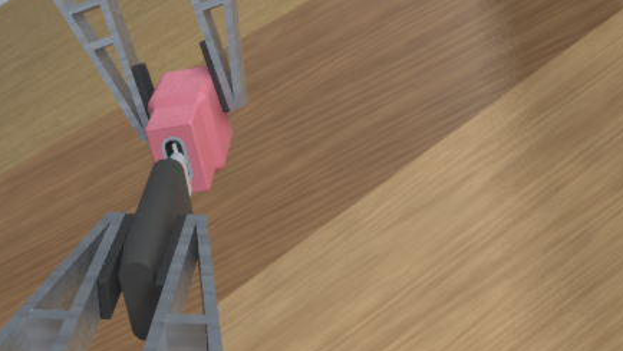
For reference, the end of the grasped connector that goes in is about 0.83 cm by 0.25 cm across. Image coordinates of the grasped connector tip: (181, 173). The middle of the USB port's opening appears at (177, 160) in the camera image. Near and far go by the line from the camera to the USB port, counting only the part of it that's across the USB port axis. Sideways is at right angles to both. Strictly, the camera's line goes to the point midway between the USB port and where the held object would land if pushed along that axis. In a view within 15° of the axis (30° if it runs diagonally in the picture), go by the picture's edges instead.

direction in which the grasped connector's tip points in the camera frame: [-0.01, -0.30, 0.96]
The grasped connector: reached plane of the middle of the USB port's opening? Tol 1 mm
no
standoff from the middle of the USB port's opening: 18 mm
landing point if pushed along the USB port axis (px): (198, 123)
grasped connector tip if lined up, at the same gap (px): (157, 214)
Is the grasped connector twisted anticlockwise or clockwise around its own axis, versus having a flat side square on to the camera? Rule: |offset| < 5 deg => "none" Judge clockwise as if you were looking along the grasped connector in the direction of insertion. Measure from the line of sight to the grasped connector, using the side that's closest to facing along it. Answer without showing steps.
anticlockwise
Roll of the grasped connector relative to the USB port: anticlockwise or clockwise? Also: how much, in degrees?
clockwise, 3 deg
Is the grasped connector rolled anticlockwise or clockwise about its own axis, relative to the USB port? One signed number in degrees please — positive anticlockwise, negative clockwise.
-3
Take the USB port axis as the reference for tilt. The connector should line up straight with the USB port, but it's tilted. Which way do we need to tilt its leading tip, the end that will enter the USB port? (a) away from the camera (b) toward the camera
b
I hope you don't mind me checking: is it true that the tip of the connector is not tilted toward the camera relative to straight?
Yes
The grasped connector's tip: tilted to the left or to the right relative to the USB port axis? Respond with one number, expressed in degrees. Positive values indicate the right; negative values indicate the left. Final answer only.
-1
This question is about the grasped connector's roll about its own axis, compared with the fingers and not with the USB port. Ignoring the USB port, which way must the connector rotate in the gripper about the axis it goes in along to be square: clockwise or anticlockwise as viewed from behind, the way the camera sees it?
clockwise
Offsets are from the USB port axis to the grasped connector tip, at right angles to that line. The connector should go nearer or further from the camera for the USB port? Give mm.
Further, 9 mm.
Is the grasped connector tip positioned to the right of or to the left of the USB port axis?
right
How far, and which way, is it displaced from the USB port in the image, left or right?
1 mm right
